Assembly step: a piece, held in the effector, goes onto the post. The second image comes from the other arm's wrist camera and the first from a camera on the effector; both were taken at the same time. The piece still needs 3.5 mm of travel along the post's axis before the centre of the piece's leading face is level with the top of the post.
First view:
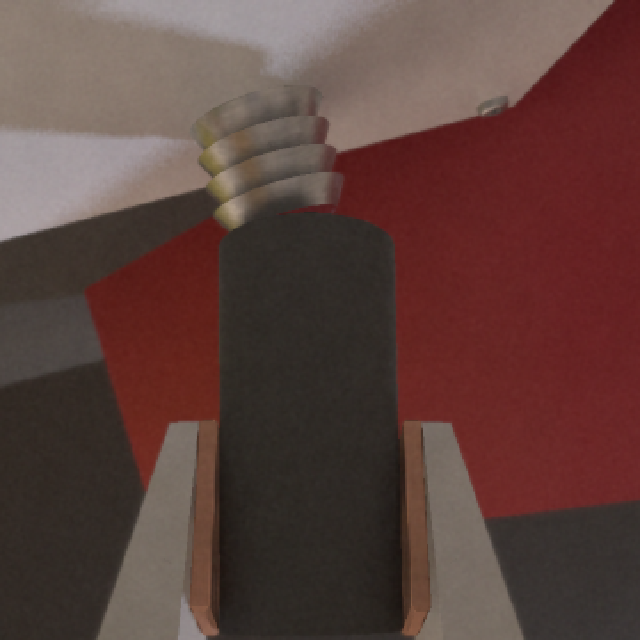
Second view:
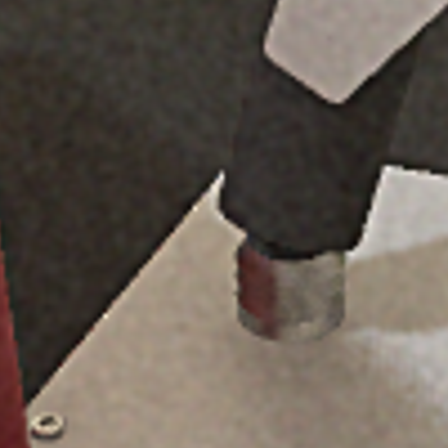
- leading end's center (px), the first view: [306, 248]
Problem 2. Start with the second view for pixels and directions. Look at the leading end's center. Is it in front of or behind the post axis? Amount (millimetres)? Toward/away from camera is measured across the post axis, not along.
2 mm in front
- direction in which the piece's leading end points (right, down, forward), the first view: [-0.01, -1.00, 0.09]
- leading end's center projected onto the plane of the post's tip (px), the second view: [288, 243]
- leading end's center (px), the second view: [288, 222]
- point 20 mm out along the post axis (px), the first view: [331, 384]
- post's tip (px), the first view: [285, 223]
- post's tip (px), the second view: [291, 237]
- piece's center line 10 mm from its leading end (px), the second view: [307, 156]
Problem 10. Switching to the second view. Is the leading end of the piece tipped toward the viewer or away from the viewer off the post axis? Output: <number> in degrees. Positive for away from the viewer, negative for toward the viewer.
-12
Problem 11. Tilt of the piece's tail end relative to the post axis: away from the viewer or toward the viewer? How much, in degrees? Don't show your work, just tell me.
12° away
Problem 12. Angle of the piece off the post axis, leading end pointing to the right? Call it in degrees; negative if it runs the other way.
-15
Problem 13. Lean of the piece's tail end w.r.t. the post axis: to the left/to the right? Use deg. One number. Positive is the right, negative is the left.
15
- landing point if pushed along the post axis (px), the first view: [298, 219]
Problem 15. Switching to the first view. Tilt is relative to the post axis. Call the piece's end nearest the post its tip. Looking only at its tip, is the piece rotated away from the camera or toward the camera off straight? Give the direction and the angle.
Away from the camera, 13°
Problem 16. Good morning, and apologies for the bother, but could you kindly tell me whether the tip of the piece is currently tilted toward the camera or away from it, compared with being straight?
Away
